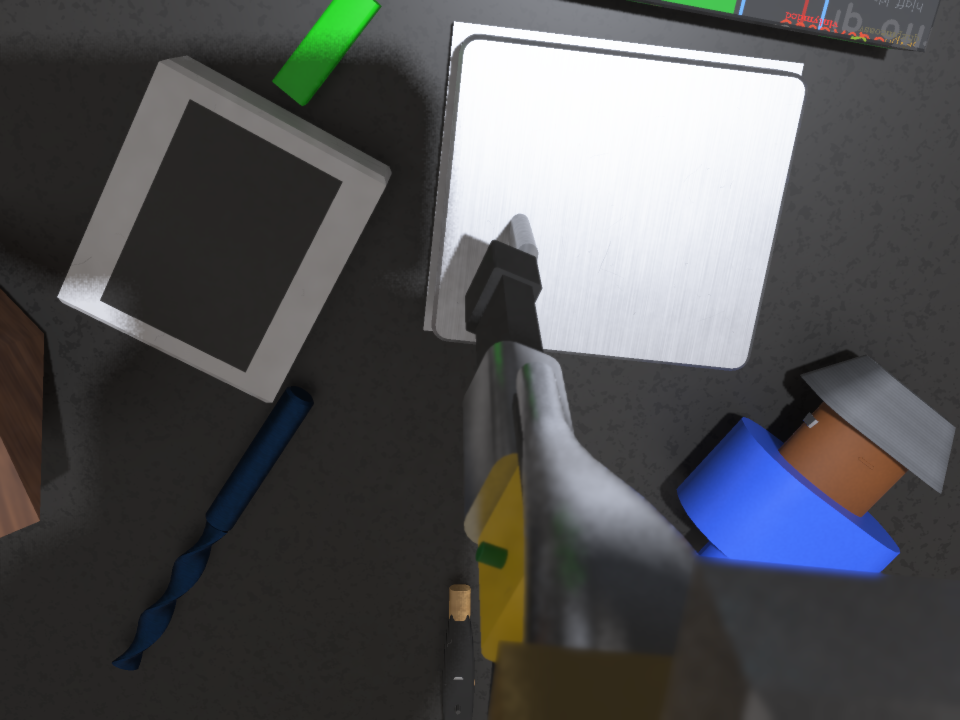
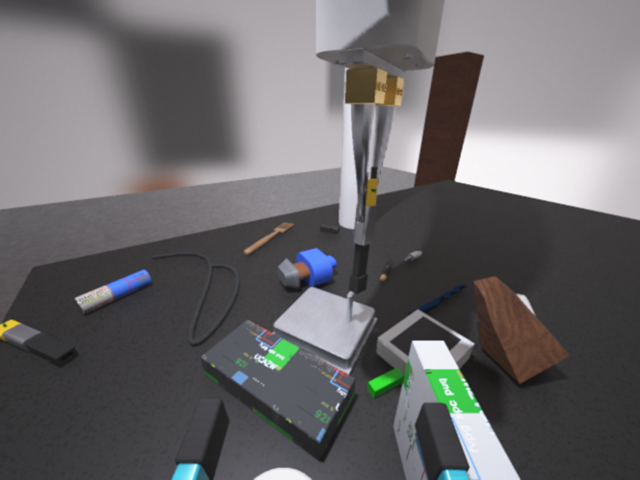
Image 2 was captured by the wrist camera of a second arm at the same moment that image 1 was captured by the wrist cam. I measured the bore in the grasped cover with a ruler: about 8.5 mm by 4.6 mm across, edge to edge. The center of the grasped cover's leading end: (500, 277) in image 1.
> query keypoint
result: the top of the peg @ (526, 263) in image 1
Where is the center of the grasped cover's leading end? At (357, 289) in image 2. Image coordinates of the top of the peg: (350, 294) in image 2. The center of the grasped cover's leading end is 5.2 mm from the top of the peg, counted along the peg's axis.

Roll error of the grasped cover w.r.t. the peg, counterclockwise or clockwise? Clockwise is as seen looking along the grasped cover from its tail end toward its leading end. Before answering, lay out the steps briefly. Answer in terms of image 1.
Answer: Across its leading end, its midline runs from (477, 268) to (522, 286)
Matched to the peg, that would run from (475, 275) to (524, 280)
So it's rolled about 17° clockwise
So: clockwise

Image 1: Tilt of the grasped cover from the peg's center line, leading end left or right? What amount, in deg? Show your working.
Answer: Leading end at (500, 277)
30 mm back along its center line: (507, 349)
If it were straight, that would be at (506, 327)
The difference has a component of 1.4 px right
At about 6.3 px/mm, that's 1.4 / 6.3 = 0.2 mm
Its tail end leans asin(0.2 / 30) = 0° that way
So: 0 deg

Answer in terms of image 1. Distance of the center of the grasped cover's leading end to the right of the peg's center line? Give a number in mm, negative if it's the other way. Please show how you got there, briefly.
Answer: Leading end at (500, 277), peg at (526, 263)
Gap along the axis ≈ 5.2 mm
Pushed straight on, it lands at (499, 270)
Its miss has a component of 27.0 px left
Scale that way ≈ 5.23 px/mm
Offset = 27.0 / 5.23 = 5.2 mm
So: -5.2

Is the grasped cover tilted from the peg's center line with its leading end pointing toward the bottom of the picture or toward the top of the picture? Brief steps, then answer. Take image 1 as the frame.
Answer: Leading end at (500, 277)
30 mm back along its center line: (507, 349)
If it were straight, that would be at (506, 327)
The difference has a component of 22.9 px toward the bottom of the picture
At about 5.98 px/mm, that's 22.9 / 5.98 = 3.8 mm
Its tail end leans asin(3.8 / 30) = 7° that way, so its leading end points toward the top of the picture
So: up

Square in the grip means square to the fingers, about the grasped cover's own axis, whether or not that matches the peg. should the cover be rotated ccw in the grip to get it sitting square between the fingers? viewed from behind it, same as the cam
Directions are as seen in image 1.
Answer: yes

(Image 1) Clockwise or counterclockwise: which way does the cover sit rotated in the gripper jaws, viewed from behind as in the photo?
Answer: Clockwise

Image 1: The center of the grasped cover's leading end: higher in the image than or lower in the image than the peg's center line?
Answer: lower

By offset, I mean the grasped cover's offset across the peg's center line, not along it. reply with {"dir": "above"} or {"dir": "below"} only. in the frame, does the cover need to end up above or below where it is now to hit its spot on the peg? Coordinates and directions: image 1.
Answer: {"dir": "above"}

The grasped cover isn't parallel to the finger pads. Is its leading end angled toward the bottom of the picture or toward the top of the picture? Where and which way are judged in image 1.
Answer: up
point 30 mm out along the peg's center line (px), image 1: (537, 308)
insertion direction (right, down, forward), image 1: [-0.01, -0.34, 0.94]
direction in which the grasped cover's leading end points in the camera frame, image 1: [-0.02, -0.45, 0.89]
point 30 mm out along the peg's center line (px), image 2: (352, 264)
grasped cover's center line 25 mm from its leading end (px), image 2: (360, 262)
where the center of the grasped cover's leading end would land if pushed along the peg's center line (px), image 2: (356, 294)
